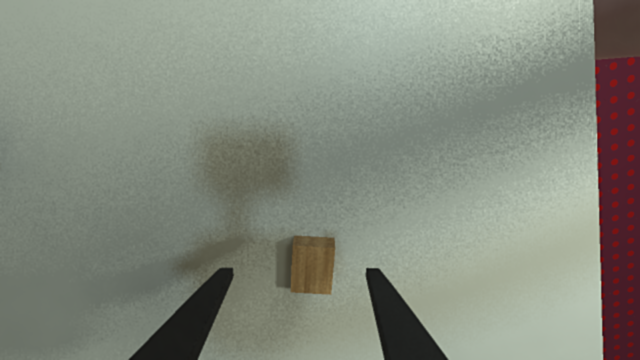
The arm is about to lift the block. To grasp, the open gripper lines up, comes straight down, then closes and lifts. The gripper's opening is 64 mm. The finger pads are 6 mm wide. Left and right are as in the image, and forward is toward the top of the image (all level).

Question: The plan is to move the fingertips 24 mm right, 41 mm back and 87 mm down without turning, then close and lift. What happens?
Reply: A finger hits the block on the way in.

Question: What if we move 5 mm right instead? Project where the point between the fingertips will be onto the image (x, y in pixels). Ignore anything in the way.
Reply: (310, 272)

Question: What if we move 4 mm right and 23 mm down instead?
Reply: (309, 248)

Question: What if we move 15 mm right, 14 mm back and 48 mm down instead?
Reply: (327, 250)

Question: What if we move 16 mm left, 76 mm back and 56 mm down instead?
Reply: (283, 323)
